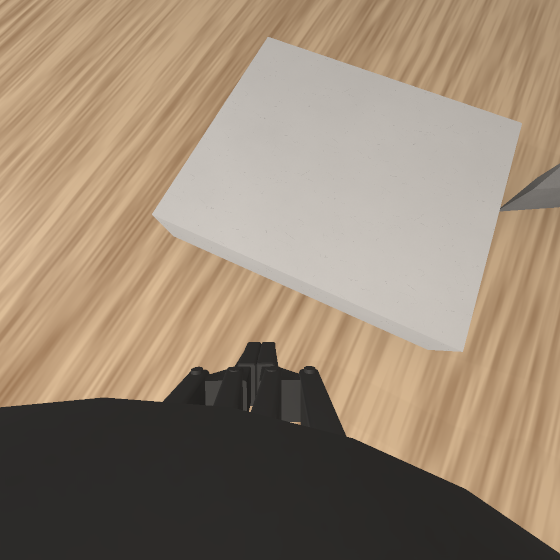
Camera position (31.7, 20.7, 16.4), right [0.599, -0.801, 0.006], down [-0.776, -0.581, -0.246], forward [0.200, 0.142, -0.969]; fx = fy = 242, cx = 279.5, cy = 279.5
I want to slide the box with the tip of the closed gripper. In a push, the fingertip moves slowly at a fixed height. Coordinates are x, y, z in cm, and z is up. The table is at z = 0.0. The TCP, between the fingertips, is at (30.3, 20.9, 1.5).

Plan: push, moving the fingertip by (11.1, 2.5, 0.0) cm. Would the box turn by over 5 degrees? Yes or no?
No

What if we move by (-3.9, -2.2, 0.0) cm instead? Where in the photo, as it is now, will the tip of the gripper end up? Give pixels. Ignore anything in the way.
(248, 444)

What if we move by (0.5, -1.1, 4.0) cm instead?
(282, 372)

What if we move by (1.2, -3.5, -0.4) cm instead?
(321, 377)
